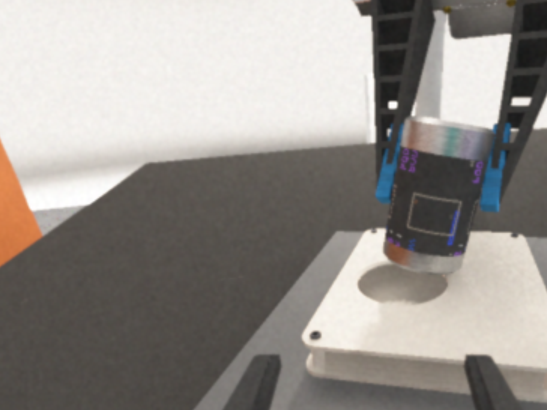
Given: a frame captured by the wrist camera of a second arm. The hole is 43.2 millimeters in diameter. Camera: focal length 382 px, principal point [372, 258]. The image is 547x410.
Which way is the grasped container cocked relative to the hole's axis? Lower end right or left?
Left
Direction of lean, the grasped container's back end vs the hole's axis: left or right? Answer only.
Right
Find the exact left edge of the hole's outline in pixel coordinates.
[357, 279]
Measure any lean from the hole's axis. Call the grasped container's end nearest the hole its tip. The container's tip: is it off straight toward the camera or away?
Toward, by 6°.
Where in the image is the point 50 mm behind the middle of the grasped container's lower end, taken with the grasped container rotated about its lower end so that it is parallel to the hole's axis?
[421, 156]
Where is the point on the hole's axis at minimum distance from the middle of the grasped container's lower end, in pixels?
[401, 268]
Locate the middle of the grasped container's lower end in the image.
[421, 260]
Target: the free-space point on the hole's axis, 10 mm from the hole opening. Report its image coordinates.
[401, 260]
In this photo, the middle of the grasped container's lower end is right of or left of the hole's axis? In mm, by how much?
Right, 9.2 mm
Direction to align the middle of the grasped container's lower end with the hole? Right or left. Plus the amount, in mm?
Left, 9.2 mm
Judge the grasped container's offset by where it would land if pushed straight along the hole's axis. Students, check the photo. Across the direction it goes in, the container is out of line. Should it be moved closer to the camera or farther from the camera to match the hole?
Closer
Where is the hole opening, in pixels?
[402, 279]
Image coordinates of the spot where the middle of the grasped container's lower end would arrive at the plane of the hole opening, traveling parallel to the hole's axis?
[420, 270]
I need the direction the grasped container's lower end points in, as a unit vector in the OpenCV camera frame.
[-0.16, 0.93, 0.34]
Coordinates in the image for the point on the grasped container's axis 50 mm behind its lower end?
[443, 156]
